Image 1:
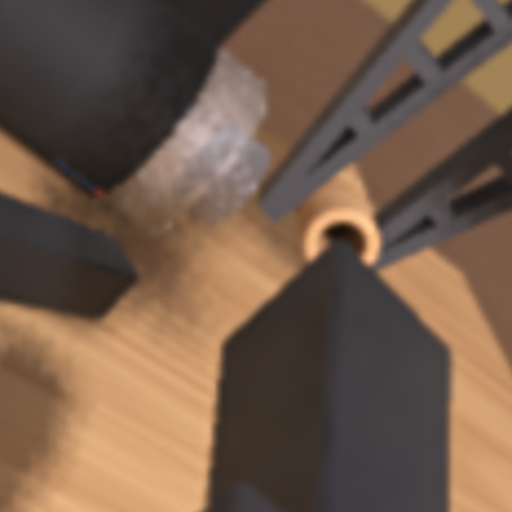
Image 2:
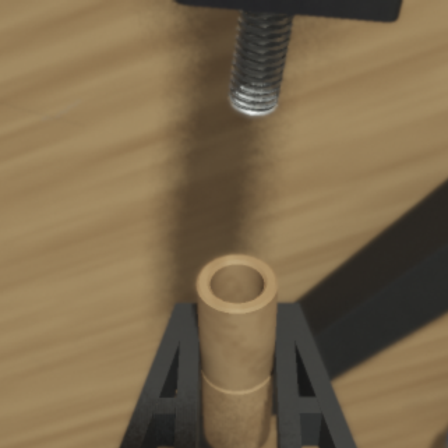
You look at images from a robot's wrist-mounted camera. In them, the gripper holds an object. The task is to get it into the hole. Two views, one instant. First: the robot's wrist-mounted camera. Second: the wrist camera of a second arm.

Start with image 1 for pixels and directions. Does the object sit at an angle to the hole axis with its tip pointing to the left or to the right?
right
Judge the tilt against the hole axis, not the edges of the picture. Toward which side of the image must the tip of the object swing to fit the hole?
Left
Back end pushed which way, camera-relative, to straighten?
Away from the camera.
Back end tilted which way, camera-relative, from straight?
Toward the camera.
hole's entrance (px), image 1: (341, 245)
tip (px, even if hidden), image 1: (338, 312)
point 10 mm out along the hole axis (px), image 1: (347, 268)
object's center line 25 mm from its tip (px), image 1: (335, 372)
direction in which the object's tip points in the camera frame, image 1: [0.05, -0.50, 0.87]
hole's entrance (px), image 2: (237, 281)
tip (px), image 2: (252, 101)
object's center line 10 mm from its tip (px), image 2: (266, 18)
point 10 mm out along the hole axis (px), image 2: (237, 226)
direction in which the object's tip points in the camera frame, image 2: [-0.13, 0.62, 0.78]
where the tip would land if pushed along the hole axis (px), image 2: (249, 270)
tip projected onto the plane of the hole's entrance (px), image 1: (323, 246)
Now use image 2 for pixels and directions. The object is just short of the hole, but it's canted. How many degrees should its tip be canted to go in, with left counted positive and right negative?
-7°
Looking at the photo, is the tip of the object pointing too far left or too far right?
It's pointing too far left.
